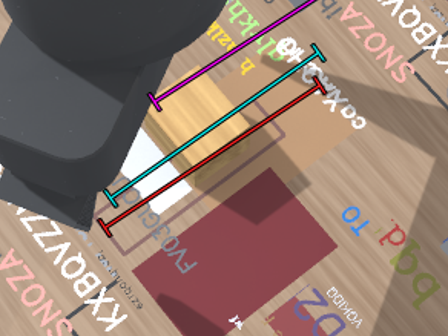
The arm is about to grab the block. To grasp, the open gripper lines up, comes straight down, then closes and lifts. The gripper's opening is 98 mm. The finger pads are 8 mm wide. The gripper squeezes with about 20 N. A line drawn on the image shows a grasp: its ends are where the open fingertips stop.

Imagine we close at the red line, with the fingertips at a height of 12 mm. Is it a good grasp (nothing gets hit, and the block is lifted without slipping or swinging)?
Yes
